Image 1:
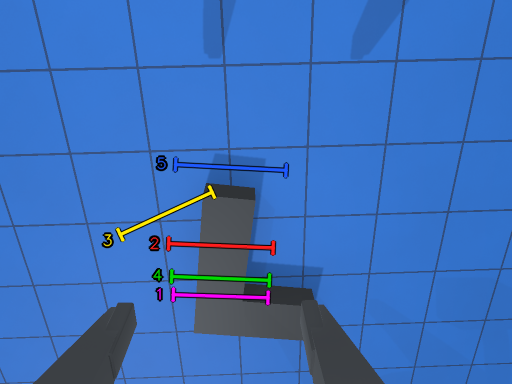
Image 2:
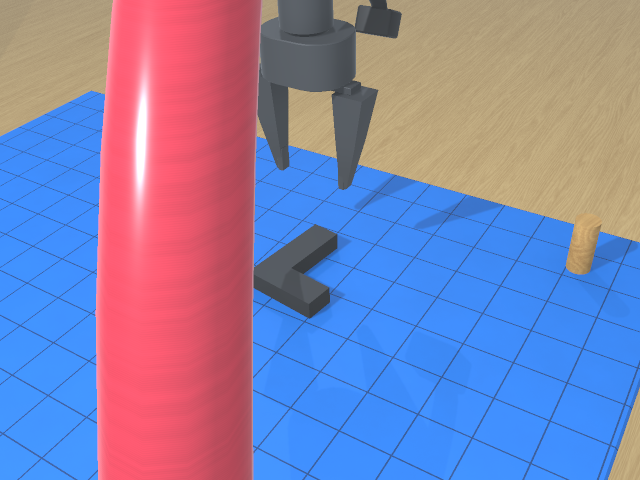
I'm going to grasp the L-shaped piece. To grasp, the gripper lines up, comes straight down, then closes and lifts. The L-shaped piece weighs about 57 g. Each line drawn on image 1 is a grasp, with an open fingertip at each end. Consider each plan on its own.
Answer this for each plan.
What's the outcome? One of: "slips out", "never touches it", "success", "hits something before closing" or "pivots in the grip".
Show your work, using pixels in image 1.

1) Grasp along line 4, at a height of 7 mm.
Open fingertips: (171, 276) and (269, 280)
Way in: clear.
The fingers overlap it by 10 mm from their tips.
Width at the pads: 27 mm
Once gripped, the pads press on it head-on.
Weight: about 57 g
Center of mass: (240, 280), 11 mm horizontally from the middle of where it's gripped
The pads can hold that.
Answer: success

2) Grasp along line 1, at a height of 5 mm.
Open fingertips: (173, 294) and (268, 297)
Way in: a finger hits the L-shaped piece at (269, 316).
Answer: hits something before closing

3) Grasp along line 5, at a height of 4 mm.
Open fingertips: (175, 164) and (286, 170)
Way in: clear.
Between the pads: nothing. They close 7 mm to the side of it.
Answer: never touches it

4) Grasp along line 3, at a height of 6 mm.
Open fingertips: (120, 234) and (212, 192)
Way in: a finger hits the L-shaped piece at (216, 207).
Answer: hits something before closing
